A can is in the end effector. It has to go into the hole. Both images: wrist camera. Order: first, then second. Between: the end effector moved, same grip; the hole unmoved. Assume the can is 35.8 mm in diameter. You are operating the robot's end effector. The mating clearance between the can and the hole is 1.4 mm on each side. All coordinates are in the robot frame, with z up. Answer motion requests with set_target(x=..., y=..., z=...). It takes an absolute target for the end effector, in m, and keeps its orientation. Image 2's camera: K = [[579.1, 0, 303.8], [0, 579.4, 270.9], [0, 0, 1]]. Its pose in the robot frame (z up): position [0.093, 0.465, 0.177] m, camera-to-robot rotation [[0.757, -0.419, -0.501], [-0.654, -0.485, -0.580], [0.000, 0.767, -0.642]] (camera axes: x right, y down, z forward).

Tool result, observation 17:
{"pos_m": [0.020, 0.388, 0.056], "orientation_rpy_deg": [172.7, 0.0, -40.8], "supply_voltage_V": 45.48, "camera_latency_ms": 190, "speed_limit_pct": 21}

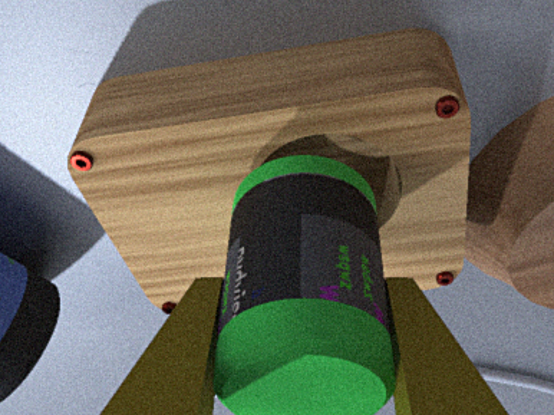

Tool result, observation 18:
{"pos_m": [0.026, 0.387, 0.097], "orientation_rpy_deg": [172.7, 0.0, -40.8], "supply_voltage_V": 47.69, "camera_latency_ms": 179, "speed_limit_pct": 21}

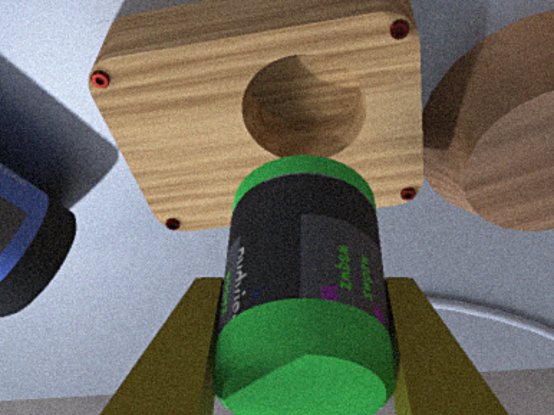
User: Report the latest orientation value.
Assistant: [172.7, 0.0, -40.8]
